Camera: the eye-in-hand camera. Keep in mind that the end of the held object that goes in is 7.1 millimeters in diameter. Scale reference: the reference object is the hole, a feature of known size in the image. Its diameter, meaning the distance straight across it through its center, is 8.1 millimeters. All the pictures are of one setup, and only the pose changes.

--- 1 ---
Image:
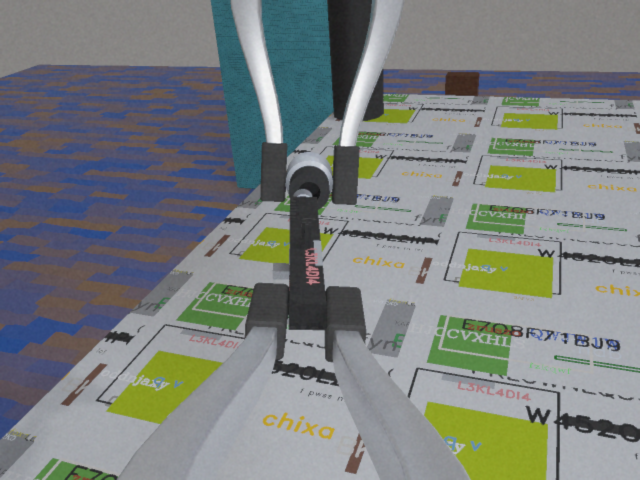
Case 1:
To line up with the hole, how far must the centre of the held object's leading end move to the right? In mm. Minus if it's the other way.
2.3
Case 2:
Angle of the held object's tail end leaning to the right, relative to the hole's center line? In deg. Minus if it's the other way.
1.6
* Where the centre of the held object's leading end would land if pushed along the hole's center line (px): (302, 194)

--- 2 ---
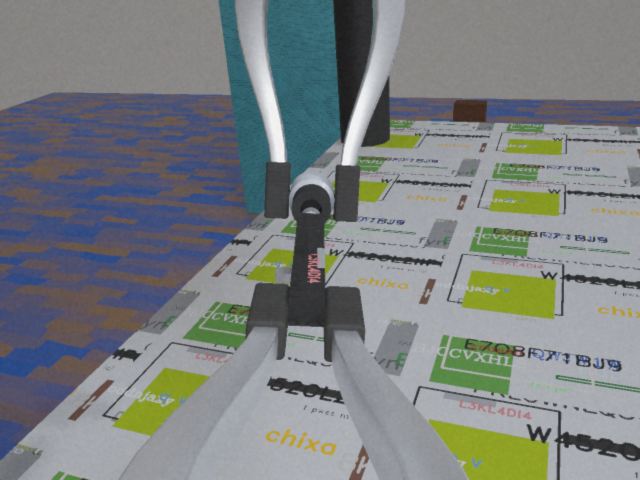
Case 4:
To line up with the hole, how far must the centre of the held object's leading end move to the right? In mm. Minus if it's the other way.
0.0
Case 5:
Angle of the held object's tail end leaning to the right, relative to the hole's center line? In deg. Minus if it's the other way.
0.0
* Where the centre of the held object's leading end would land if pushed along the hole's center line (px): (311, 209)

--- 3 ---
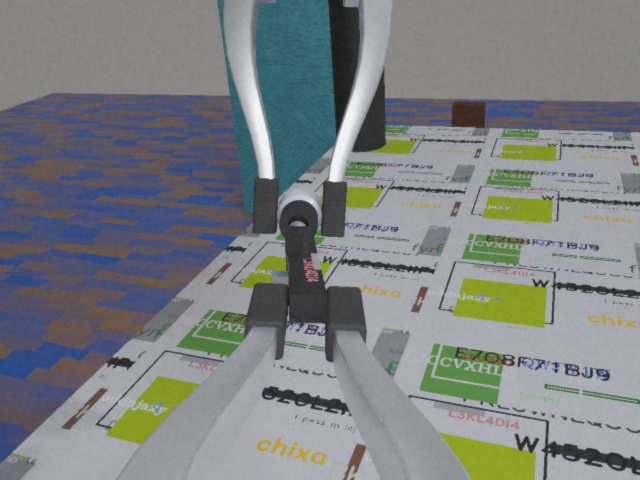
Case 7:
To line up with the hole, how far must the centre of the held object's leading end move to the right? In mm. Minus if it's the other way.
0.3
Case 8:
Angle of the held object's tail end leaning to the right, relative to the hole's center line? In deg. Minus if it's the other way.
3.6
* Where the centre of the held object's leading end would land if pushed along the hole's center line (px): (298, 221)

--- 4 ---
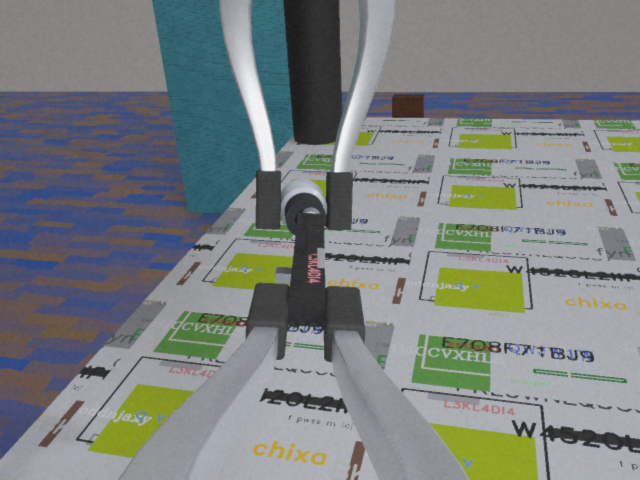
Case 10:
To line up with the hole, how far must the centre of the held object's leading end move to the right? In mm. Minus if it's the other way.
-2.0
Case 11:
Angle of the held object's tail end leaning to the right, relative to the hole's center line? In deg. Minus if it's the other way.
-5.7
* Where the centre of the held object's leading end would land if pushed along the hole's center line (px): (310, 216)

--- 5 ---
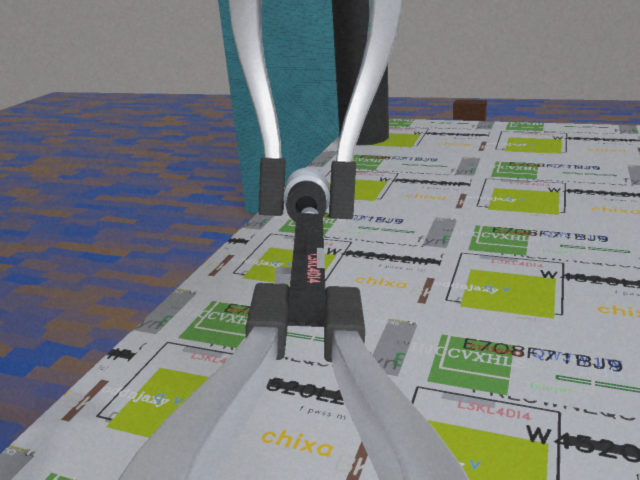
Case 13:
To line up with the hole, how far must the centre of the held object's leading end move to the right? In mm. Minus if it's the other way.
-1.5
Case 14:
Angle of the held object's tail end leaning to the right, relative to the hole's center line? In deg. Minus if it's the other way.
0.4
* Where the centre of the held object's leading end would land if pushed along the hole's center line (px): (309, 212)

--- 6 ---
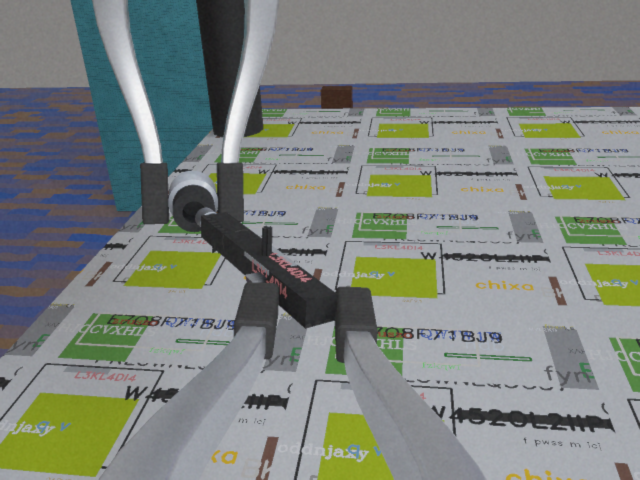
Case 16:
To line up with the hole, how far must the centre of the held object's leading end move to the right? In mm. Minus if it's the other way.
-3.4
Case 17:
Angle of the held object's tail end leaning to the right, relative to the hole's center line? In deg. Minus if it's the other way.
20.4
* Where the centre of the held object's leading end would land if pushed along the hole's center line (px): (203, 213)
